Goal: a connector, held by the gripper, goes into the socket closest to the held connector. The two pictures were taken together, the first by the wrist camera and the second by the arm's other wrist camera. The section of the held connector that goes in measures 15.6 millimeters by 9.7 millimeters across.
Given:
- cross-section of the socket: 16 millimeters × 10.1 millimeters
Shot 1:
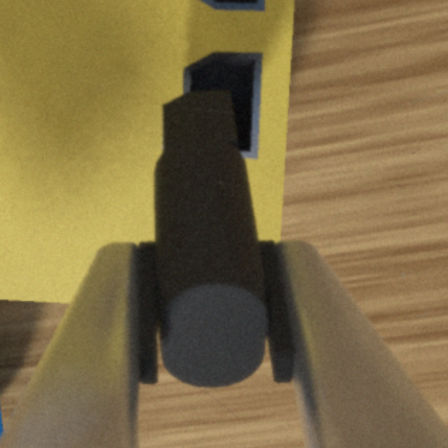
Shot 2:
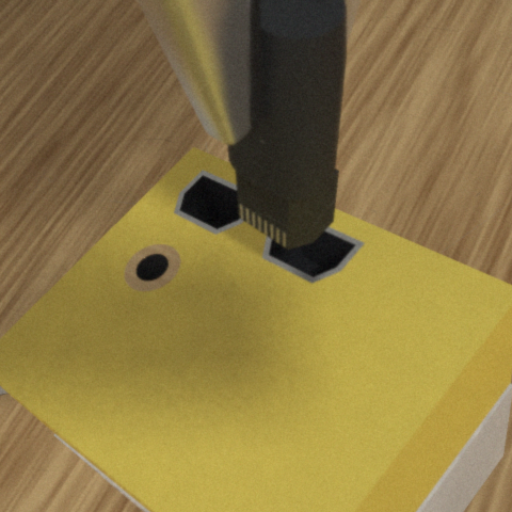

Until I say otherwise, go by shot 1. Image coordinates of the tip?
(195, 133)

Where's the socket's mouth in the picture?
(221, 105)

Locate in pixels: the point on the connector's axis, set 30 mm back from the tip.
(208, 279)

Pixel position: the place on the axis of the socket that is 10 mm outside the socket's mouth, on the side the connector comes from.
(220, 130)

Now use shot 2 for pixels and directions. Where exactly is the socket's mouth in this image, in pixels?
(306, 247)

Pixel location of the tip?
(281, 217)

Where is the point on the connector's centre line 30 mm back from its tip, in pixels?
(281, 64)

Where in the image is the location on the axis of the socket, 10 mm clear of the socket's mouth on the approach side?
(296, 210)

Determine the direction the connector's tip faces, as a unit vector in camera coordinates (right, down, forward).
[0.00, 0.43, 0.90]

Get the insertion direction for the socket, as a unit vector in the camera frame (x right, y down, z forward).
[0.22, 0.47, 0.86]

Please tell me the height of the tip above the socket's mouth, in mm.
11.8 mm

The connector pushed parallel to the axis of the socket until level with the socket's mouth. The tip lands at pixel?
(294, 261)

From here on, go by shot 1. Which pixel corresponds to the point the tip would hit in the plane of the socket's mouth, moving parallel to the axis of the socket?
(198, 104)

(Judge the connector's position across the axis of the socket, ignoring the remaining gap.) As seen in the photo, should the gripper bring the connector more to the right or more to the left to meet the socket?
It should bring it more to the right.

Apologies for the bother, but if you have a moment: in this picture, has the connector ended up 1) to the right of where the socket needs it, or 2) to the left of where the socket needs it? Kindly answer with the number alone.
2

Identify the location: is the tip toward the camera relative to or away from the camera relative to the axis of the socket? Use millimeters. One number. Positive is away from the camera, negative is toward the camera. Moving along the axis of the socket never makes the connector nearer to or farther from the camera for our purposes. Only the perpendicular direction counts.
0.2

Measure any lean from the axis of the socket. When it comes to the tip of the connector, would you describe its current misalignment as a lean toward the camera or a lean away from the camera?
Toward

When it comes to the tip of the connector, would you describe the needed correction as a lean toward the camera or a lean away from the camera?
Away

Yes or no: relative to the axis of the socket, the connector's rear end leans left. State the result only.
no
